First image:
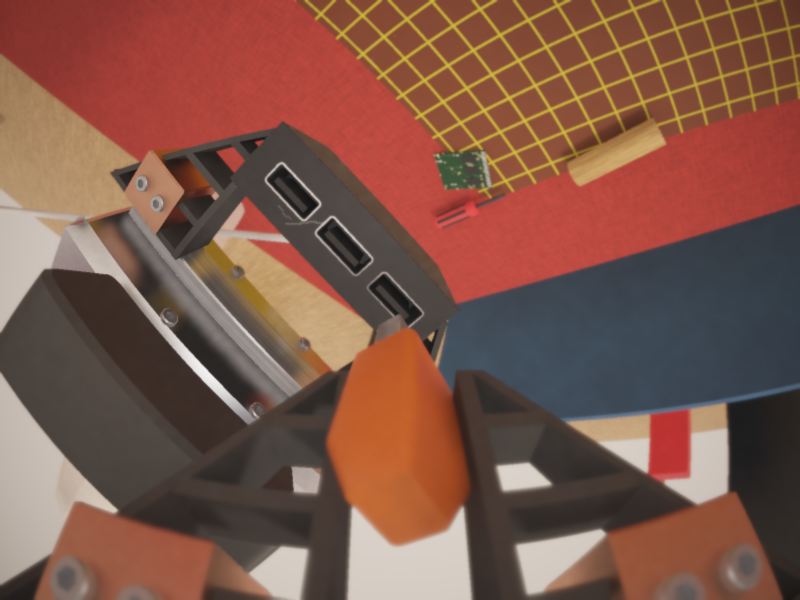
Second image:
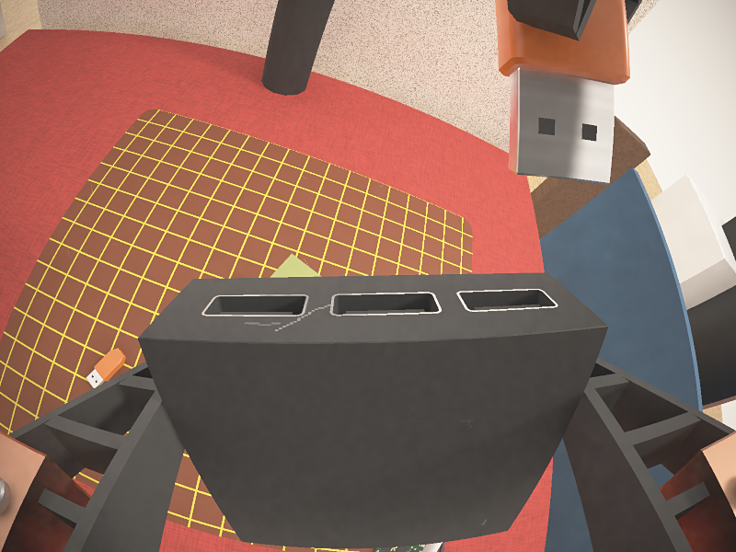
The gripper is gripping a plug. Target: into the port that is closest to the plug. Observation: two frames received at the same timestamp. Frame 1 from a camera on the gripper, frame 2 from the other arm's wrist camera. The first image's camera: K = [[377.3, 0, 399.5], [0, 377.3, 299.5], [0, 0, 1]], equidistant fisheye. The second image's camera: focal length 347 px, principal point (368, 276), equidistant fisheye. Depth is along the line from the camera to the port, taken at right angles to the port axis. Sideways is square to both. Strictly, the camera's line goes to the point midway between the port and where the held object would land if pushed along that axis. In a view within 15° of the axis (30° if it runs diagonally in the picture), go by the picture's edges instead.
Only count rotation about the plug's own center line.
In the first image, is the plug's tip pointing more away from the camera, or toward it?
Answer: away
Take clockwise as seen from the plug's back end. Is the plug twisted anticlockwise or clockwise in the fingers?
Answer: anticlockwise
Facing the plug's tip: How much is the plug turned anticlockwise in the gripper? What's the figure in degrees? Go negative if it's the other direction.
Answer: -29
